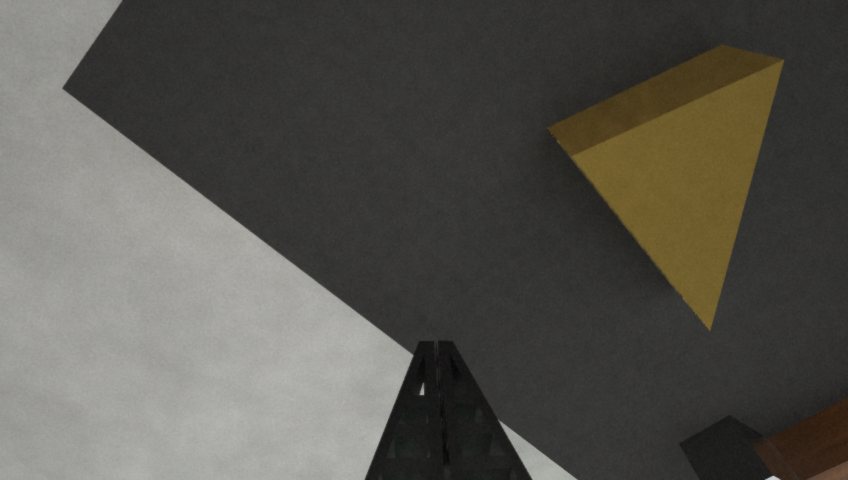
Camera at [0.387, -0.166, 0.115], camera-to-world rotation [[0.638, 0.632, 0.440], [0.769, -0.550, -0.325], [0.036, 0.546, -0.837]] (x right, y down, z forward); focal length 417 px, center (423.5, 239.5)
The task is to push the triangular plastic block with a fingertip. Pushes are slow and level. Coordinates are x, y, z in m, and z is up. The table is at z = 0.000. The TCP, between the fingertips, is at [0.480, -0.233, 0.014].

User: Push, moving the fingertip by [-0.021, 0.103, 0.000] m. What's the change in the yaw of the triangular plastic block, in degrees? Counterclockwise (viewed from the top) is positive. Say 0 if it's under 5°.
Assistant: -47
